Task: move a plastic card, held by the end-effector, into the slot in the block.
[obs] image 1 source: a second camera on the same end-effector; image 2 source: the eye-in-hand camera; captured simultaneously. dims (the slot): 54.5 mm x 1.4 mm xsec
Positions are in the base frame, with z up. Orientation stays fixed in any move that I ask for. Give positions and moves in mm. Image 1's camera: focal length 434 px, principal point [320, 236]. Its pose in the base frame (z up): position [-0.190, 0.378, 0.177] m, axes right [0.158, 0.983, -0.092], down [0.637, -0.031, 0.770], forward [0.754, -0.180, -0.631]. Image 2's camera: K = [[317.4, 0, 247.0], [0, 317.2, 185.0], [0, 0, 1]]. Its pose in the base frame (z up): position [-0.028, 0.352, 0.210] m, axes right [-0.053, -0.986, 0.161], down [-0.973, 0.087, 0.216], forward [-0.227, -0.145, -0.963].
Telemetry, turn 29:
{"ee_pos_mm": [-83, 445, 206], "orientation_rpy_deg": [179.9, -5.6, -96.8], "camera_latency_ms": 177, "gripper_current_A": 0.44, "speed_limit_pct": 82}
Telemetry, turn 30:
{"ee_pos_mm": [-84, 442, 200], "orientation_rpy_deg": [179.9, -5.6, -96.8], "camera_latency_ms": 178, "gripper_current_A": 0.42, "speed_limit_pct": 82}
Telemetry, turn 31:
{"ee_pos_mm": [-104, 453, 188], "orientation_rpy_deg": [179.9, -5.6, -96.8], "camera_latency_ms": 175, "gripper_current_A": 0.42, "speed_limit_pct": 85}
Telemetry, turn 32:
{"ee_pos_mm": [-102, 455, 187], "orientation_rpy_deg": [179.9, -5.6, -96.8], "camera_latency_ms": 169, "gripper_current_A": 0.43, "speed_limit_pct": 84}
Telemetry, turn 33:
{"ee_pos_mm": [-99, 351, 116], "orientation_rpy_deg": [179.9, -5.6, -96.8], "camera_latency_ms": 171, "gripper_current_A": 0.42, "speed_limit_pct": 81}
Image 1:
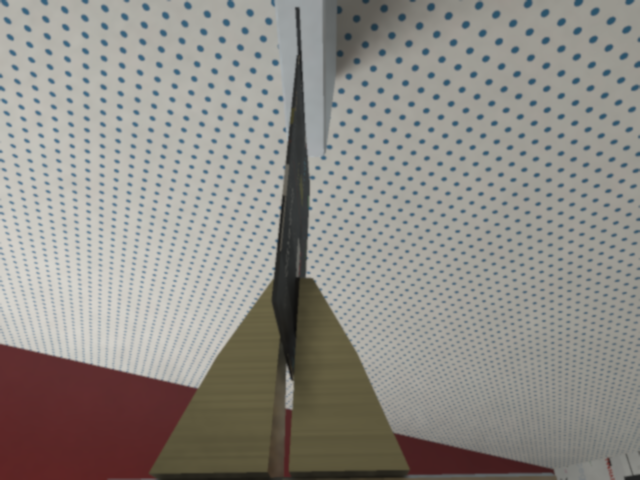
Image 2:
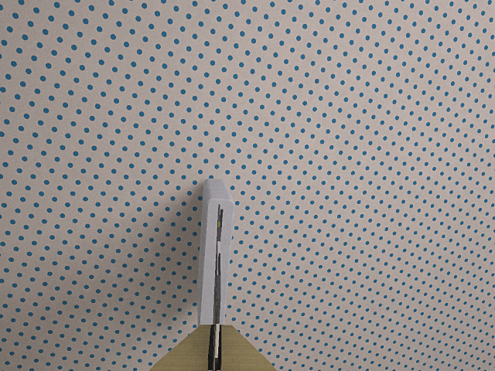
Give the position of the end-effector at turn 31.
[-104, 453, 188]
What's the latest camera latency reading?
171 ms
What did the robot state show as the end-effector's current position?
[-99, 351, 116]
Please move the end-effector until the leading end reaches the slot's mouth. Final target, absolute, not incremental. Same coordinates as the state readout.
[-107, 350, 101]
